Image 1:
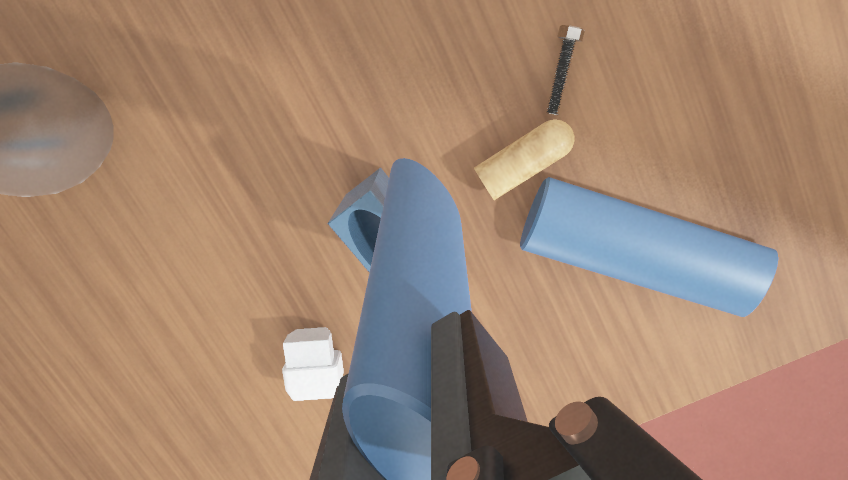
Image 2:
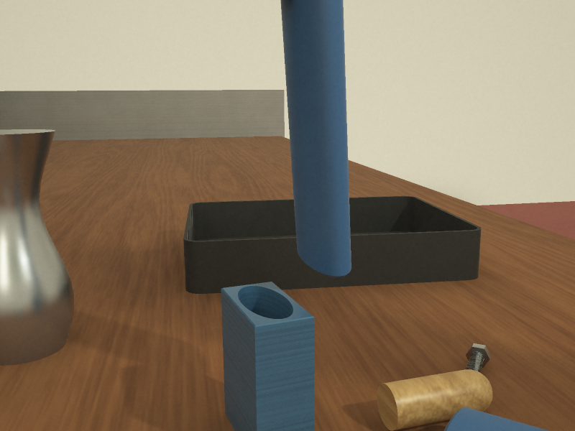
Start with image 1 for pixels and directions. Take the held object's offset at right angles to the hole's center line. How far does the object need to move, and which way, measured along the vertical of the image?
21.1 mm toward the bottom
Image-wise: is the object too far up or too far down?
Too far up
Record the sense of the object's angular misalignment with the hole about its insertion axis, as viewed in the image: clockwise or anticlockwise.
clockwise
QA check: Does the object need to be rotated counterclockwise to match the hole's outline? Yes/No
Yes
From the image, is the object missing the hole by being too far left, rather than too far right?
No
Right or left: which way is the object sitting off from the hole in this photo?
right
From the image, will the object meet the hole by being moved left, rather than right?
Yes
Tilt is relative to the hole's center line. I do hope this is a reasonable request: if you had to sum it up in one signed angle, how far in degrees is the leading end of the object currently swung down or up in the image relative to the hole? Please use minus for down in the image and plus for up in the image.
+9.1°
